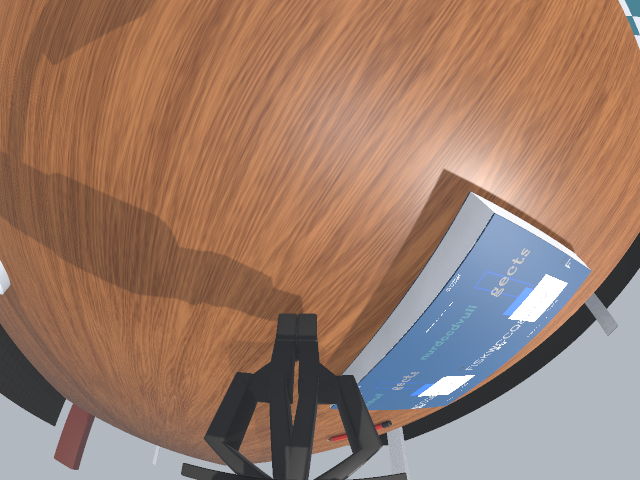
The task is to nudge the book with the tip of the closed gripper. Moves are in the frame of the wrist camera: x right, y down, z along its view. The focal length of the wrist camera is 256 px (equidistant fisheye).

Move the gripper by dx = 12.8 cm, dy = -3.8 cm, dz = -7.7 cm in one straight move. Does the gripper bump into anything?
No
